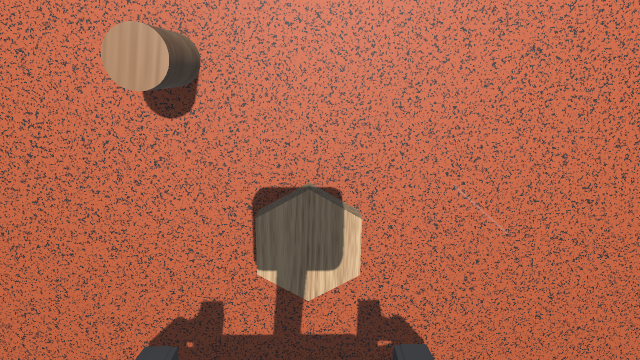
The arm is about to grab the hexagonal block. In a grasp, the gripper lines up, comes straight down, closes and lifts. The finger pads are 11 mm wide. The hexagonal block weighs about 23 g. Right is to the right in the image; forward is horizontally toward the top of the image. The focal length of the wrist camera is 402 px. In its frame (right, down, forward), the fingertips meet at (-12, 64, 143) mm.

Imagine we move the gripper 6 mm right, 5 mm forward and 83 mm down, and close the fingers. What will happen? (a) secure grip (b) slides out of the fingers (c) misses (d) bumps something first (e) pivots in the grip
a
